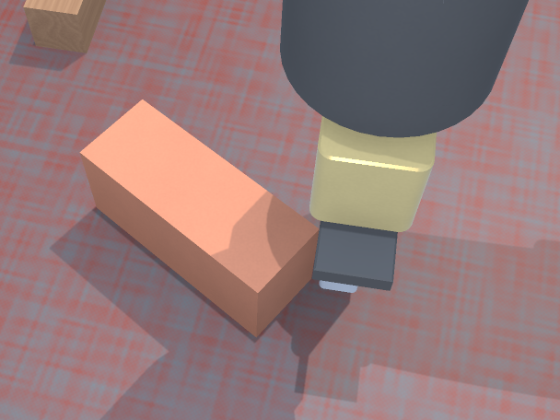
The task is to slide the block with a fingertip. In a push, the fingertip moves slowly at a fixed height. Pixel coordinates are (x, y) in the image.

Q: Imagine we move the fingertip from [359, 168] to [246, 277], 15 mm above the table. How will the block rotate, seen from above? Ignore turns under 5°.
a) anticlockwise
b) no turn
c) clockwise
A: c
